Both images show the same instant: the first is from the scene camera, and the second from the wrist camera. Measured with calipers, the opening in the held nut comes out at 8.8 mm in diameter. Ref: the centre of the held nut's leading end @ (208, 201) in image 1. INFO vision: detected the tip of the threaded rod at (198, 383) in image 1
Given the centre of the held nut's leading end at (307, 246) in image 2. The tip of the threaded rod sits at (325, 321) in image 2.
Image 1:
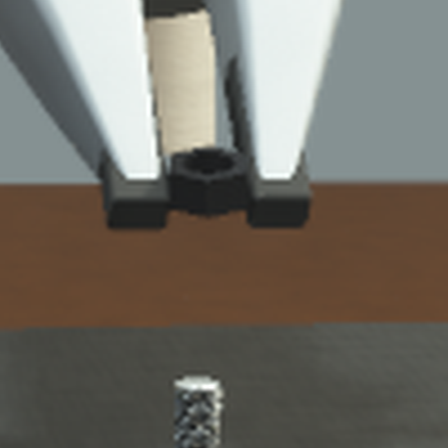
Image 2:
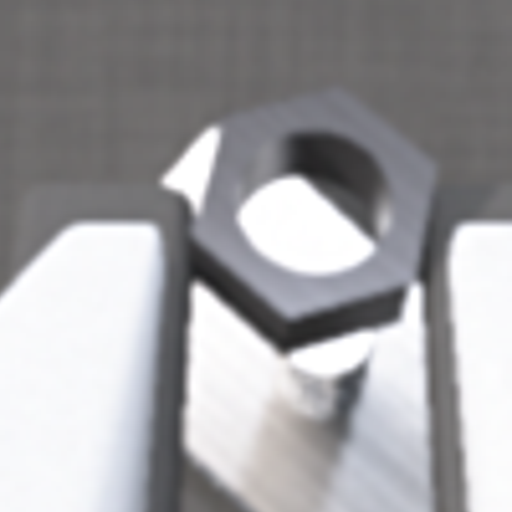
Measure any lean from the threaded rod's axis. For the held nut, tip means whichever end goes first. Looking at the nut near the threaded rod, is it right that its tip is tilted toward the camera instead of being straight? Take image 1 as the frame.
No

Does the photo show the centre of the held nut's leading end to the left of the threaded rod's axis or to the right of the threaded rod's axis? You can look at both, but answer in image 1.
Right

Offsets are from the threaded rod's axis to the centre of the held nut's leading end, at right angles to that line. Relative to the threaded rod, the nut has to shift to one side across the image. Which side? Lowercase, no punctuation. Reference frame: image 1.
left
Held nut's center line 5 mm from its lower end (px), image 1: (208, 173)
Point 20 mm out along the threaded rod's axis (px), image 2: (327, 276)
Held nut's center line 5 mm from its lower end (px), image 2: (313, 211)
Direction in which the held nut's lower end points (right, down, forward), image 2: [-0.06, 0.46, 0.89]
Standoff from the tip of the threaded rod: 31.0 mm
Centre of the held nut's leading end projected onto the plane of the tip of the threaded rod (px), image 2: (307, 322)
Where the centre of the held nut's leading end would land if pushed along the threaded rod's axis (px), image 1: (205, 383)
